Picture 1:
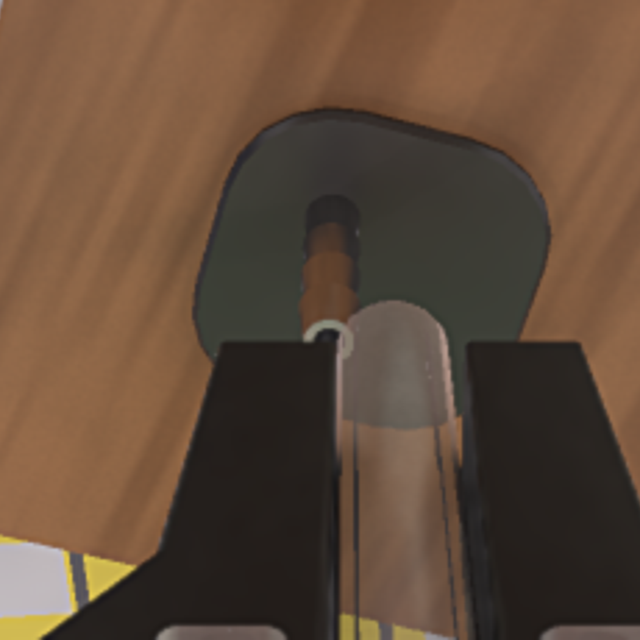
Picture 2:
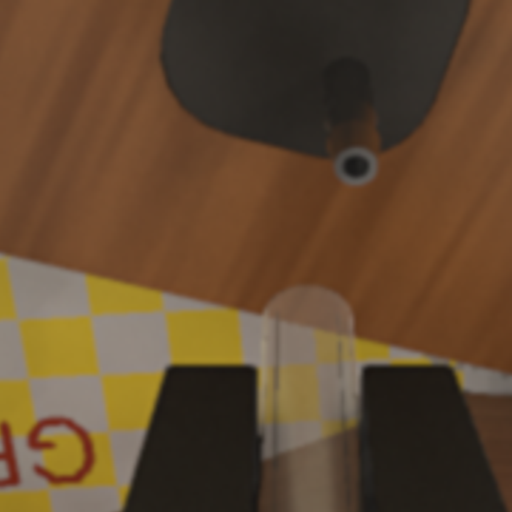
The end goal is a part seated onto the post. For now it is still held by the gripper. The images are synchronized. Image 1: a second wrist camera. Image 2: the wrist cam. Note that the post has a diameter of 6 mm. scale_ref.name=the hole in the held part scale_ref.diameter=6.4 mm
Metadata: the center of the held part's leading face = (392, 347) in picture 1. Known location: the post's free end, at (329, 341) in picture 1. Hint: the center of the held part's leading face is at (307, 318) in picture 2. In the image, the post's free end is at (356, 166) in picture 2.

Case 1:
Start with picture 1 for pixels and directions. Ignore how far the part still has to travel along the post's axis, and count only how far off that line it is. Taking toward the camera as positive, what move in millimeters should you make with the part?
-9.2 mm

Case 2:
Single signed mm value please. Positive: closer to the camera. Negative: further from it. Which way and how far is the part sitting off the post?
9.2

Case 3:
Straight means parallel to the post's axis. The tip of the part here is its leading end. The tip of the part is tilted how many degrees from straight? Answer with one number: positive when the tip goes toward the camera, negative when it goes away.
-3°

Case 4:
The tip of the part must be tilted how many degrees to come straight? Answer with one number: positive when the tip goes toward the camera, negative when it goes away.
+3°

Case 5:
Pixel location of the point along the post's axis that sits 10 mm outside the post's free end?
(326, 415)

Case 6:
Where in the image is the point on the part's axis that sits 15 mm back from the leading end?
(398, 472)

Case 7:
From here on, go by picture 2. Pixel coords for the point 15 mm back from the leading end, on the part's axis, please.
(310, 437)

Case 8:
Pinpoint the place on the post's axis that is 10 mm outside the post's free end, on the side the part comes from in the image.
(361, 220)

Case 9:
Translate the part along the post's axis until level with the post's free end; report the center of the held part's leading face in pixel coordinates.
(305, 238)

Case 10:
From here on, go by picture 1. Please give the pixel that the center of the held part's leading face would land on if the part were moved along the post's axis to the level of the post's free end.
(388, 253)
